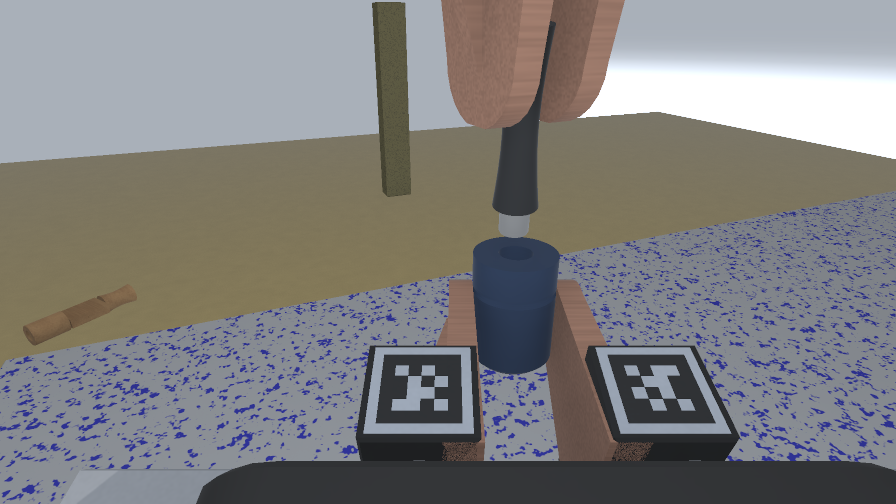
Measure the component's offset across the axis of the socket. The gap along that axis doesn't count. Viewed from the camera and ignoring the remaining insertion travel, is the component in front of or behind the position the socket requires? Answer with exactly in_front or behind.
behind
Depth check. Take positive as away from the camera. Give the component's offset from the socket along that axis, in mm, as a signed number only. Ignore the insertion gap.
+3.5
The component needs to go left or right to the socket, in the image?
Right
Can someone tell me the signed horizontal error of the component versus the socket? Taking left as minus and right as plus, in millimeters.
-0.8 mm
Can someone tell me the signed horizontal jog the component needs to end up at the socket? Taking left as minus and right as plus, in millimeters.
+0.8 mm
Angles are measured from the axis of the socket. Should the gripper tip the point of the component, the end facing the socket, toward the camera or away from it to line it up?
Toward the camera
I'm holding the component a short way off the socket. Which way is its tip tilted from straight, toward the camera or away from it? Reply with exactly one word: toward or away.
away
